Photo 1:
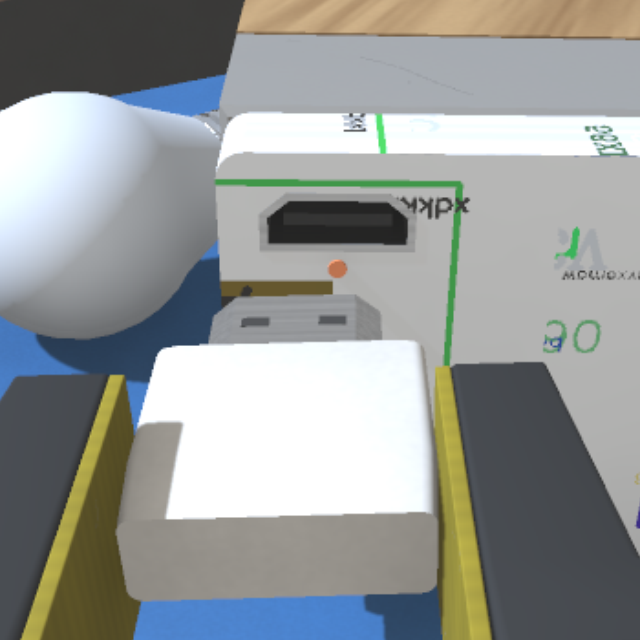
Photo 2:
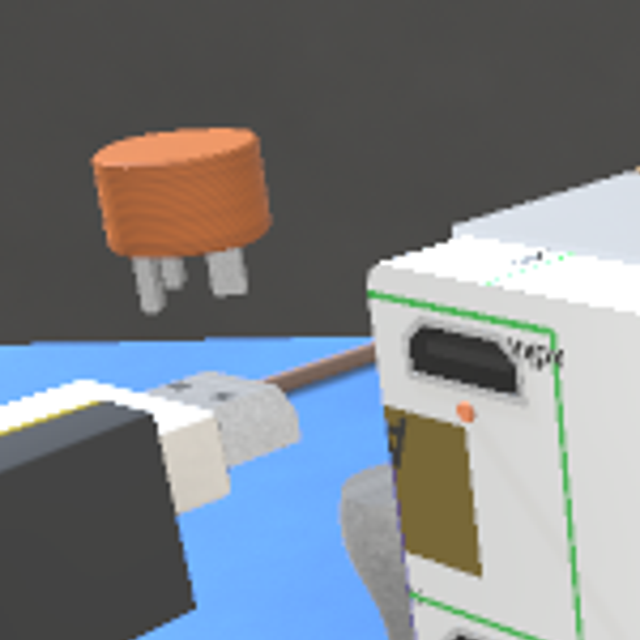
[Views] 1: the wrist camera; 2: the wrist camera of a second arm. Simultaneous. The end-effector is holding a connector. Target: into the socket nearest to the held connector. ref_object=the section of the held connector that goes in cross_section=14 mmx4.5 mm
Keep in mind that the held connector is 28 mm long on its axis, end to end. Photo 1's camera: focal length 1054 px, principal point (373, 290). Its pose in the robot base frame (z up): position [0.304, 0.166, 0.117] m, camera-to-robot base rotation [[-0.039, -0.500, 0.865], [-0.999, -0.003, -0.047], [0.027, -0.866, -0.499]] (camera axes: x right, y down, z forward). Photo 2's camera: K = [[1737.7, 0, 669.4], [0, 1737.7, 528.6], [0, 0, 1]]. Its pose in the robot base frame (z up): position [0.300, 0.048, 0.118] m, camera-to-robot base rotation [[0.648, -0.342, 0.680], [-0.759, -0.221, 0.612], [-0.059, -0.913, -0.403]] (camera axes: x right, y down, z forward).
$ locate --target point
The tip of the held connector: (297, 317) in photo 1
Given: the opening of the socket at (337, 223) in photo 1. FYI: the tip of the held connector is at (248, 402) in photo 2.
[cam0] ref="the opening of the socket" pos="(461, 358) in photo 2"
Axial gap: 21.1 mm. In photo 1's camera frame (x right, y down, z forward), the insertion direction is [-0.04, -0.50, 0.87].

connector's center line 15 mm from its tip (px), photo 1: (289, 426)
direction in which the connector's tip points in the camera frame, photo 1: [-0.02, -0.50, 0.86]
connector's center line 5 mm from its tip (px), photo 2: (199, 419)
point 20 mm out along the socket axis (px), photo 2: (288, 423)
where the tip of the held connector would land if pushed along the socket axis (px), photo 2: (432, 335)
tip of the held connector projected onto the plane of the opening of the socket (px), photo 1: (302, 208)
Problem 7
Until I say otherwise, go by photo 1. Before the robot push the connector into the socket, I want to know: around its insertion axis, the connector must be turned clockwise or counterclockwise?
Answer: Clockwise
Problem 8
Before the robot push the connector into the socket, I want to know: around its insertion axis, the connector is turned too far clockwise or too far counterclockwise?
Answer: Too far counterclockwise
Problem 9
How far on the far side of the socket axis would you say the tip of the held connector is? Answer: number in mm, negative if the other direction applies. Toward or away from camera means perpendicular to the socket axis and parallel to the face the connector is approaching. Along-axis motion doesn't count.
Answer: -1.6
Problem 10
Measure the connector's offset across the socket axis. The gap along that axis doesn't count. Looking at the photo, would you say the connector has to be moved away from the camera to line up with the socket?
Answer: Yes
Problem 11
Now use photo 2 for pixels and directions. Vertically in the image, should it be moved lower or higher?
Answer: Lower
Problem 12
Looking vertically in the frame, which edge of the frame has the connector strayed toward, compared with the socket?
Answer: The top edge
